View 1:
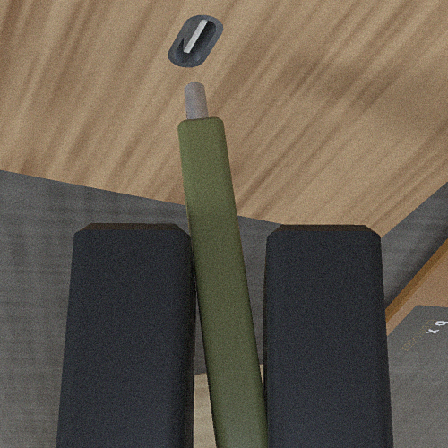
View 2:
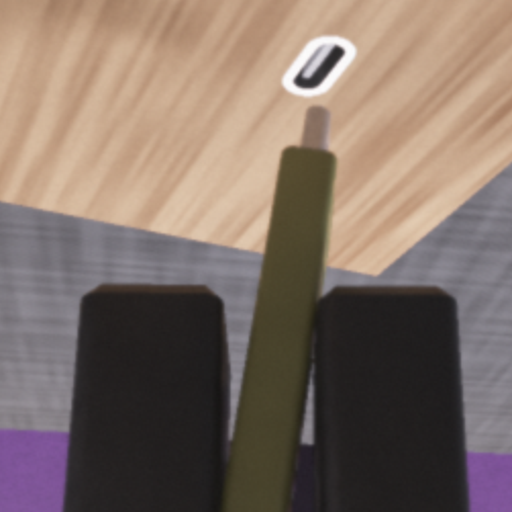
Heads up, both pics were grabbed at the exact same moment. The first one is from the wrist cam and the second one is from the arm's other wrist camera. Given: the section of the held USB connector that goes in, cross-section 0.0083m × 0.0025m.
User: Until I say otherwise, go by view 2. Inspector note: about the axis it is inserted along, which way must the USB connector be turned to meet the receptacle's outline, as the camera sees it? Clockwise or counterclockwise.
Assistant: clockwise
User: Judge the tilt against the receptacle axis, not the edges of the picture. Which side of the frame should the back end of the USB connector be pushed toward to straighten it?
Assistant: Right
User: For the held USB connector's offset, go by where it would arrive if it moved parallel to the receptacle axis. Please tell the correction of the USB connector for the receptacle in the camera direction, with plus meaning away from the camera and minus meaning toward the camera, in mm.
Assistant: +1.1 mm
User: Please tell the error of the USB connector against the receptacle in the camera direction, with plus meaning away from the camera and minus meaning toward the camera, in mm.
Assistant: -1.1 mm
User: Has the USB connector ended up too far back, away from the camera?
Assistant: No
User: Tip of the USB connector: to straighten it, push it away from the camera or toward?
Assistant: Toward
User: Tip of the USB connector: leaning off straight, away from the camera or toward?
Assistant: Away
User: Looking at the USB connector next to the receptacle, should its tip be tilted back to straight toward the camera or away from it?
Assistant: Its tip should be tilted back toward the camera.
